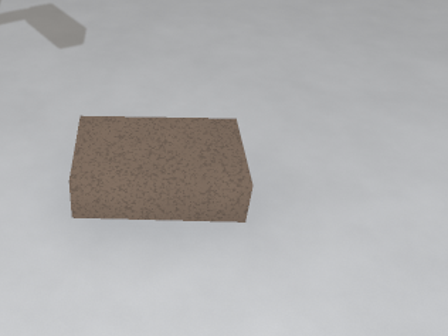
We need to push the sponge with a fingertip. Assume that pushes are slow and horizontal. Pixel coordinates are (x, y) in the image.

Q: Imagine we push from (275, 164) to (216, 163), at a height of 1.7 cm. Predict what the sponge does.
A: It slides along with almost no turn.
